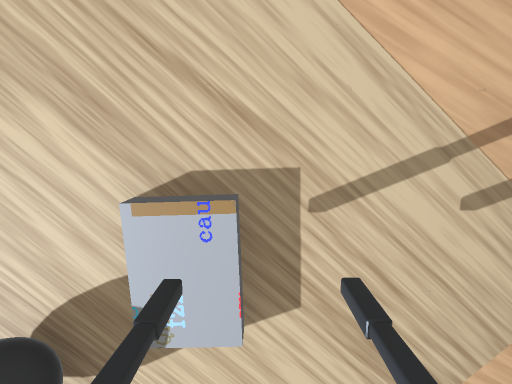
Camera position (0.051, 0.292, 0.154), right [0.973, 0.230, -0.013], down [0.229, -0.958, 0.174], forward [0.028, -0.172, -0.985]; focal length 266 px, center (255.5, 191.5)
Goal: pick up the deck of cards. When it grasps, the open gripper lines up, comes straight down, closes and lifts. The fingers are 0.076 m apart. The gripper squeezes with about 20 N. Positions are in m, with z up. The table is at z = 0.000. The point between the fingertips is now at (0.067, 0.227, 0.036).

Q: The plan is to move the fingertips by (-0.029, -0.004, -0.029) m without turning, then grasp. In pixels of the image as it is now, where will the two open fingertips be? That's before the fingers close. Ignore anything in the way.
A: (148, 255) and (276, 254)

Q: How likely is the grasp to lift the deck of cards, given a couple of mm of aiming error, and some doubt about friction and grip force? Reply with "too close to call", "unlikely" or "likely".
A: unlikely

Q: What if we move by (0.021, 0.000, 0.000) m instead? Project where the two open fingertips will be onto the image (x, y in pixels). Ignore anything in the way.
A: (224, 295) and (381, 294)

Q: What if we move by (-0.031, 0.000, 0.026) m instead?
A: (83, 303) and (281, 302)

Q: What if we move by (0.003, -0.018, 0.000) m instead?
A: (182, 320) and (336, 320)

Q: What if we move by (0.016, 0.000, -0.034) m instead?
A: (224, 262) and (348, 261)

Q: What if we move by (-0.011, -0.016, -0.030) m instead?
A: (173, 280) and (299, 279)

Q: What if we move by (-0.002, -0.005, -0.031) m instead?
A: (191, 265) and (318, 264)
